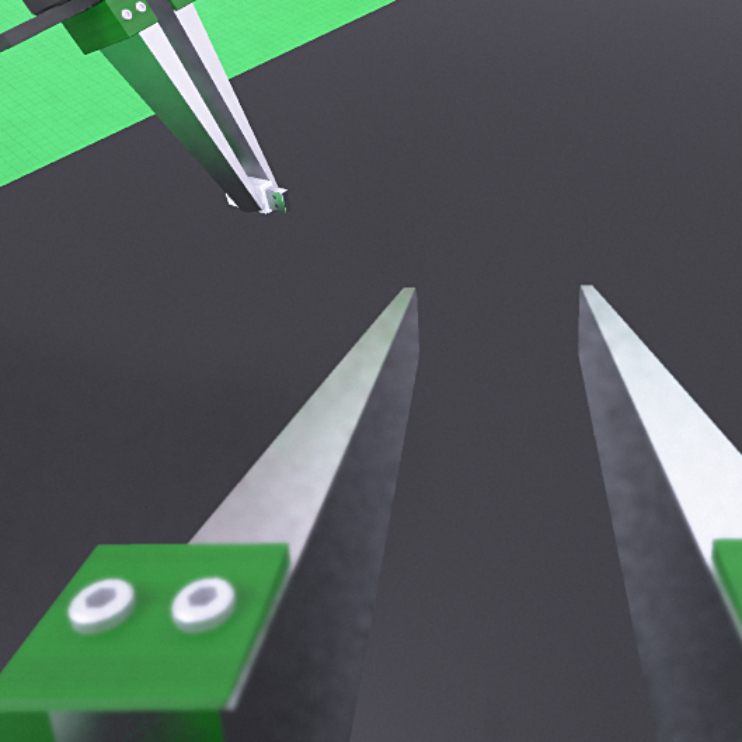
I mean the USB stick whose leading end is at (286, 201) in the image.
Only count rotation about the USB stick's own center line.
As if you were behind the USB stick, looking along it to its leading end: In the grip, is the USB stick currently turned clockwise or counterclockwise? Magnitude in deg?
Counterclockwise, 9.4°

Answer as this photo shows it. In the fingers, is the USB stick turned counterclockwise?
No
